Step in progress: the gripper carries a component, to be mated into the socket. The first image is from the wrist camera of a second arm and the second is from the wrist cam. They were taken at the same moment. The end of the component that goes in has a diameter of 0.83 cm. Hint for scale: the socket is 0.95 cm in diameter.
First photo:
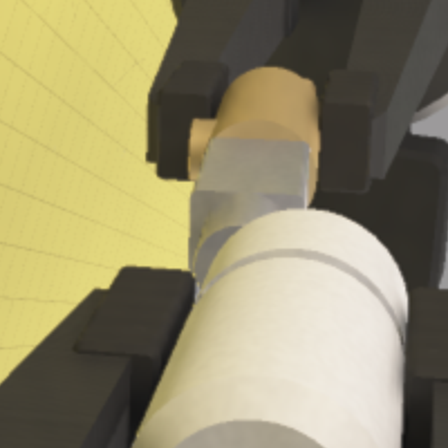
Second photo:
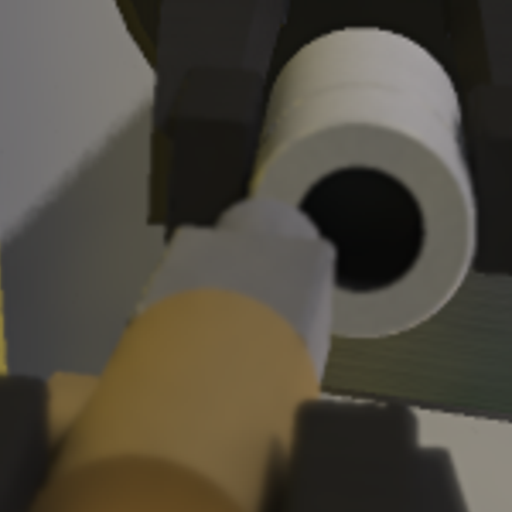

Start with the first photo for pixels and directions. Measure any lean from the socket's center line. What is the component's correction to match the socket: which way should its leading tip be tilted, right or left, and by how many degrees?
Left, 4 degrees
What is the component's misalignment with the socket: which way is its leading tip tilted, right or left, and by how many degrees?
Right, 4 degrees
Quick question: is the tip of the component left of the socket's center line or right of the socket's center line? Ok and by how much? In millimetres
left, 6.4 mm
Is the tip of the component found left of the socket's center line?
yes
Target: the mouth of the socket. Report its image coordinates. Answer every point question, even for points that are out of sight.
[305, 305]
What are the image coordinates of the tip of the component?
[239, 268]
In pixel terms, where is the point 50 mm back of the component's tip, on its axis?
[270, 113]
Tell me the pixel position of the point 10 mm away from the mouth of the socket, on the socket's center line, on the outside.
[316, 260]
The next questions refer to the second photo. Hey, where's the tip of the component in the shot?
[265, 253]
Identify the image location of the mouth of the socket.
[359, 229]
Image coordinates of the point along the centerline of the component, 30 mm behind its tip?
[200, 424]
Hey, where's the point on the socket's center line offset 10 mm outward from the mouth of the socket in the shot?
[357, 275]
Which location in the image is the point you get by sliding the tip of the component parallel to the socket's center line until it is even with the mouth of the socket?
[271, 223]
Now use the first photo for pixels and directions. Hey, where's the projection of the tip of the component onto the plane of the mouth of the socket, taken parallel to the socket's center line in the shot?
[227, 299]
